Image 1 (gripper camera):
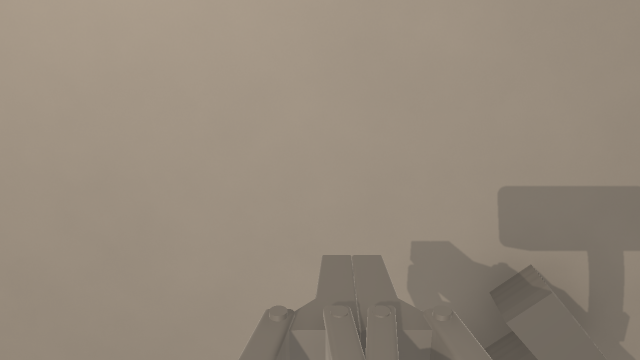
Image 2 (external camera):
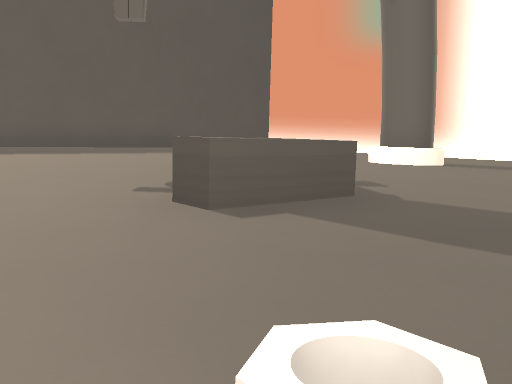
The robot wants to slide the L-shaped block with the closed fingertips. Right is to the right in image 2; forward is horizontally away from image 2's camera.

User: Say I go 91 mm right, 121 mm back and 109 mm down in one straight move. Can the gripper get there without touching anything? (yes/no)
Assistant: no
